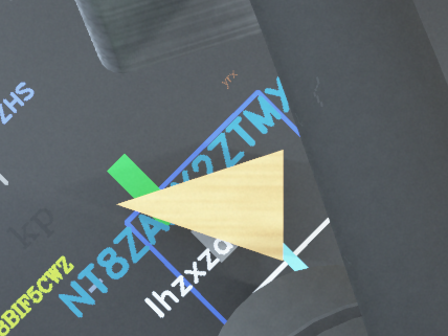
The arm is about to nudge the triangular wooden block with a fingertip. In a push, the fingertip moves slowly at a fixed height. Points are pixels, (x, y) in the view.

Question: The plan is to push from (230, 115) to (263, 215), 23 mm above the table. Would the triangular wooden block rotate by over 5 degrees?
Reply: Yes.
